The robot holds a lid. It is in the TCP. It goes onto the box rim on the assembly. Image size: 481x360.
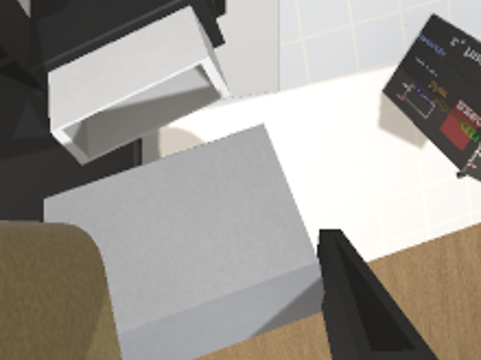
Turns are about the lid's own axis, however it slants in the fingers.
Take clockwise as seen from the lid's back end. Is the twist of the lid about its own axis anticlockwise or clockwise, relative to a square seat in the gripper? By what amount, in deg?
anticlockwise, 12°
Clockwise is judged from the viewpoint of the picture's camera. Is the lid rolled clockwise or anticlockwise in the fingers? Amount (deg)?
anticlockwise, 12°
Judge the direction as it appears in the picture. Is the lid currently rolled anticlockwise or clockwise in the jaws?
anticlockwise
